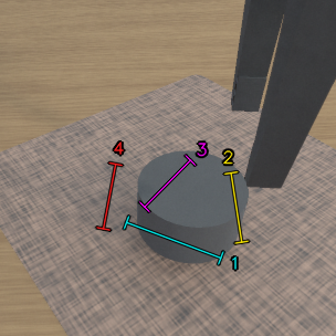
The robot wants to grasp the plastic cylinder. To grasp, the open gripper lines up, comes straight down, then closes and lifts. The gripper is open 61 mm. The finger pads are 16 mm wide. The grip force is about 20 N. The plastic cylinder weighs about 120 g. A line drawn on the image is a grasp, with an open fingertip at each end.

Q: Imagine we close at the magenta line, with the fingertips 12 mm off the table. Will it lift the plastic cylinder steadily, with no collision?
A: No.
